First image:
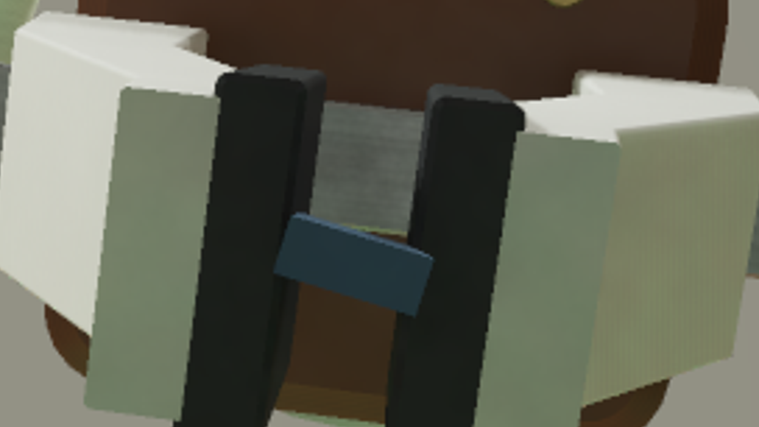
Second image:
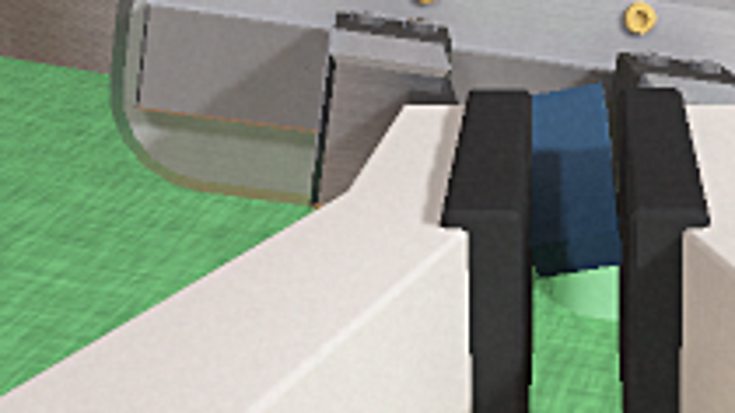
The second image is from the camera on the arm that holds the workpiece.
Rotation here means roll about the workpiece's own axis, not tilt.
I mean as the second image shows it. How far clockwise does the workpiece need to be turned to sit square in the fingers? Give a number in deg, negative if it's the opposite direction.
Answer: 10
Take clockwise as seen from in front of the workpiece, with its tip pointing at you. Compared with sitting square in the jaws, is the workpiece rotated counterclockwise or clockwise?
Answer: clockwise
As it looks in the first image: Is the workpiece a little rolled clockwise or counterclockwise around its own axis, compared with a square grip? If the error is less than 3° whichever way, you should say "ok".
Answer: clockwise
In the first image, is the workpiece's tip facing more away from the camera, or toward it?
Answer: toward
